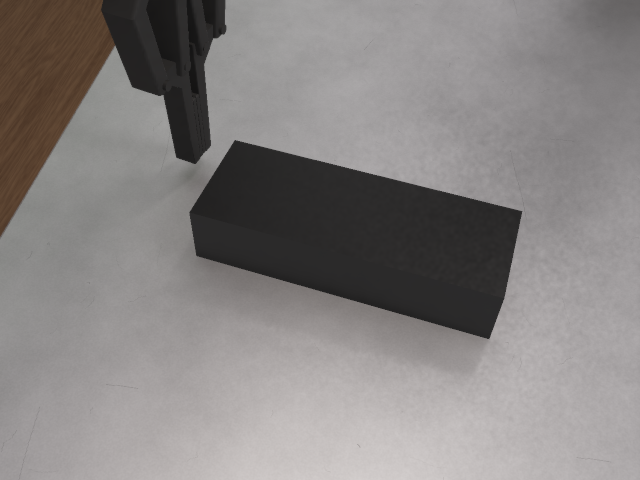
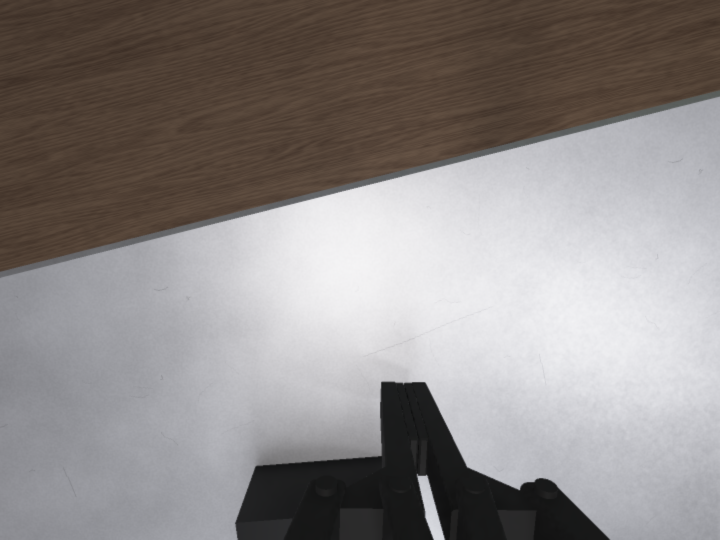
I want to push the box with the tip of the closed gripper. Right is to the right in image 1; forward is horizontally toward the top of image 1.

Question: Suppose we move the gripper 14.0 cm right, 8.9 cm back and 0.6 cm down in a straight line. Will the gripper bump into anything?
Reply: Yes
